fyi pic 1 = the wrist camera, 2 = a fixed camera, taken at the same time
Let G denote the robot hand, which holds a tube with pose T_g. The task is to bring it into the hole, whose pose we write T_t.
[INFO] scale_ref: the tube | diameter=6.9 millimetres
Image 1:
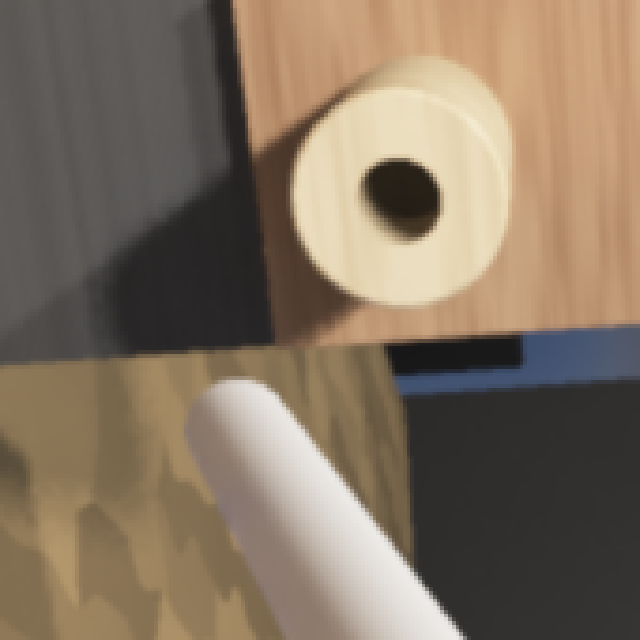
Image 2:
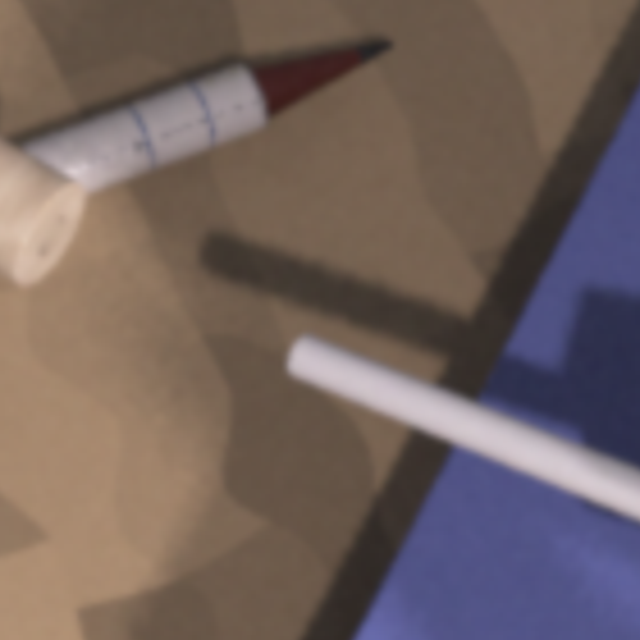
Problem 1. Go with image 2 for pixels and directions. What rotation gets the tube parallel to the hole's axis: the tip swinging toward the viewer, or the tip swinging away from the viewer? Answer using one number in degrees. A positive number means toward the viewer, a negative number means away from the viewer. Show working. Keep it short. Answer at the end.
If it were straight, the tube would be seen about 75° from end-on
It's seen about 61° from end-on
Its rear end leans 75 - 61 = 14° toward the viewer, so its tip points away from the viewer
=> +14
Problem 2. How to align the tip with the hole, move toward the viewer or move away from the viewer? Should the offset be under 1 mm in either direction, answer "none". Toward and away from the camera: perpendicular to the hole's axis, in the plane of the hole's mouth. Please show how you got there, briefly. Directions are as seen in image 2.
Tip at [301, 355], hole at [51, 235]
Gap along the axis ≈ 41.7 mm
Pushed straight in, it lands at [85, 228]
Its miss has a component of 25.0 px away from the viewer
Scale that way ≈ 2.06 px/mm
Offset = 25.0 / 2.06 = 12.1 mm
=> Toward
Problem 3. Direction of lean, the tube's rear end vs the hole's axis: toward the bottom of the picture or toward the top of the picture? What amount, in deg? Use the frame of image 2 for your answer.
Up, 7°
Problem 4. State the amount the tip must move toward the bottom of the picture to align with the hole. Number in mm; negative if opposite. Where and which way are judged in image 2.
+3.7
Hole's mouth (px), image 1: [399, 201]
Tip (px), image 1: [237, 430]
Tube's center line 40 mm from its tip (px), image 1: [351, 610]
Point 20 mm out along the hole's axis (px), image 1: [383, 239]
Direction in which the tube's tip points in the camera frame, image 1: [-0.32, -0.30, 0.90]
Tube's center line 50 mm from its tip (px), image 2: [573, 467]
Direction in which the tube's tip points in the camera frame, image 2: [-0.81, -0.29, 0.51]
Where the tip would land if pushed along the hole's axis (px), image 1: [303, 309]
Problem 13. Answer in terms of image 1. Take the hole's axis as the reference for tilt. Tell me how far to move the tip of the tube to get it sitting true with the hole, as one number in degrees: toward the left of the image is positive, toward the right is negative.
-16°
